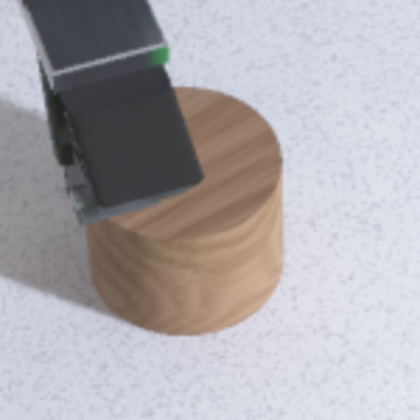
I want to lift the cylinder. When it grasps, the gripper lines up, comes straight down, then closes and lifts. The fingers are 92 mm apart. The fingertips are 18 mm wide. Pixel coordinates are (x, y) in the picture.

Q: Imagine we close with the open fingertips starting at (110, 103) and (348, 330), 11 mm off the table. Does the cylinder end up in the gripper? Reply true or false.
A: true
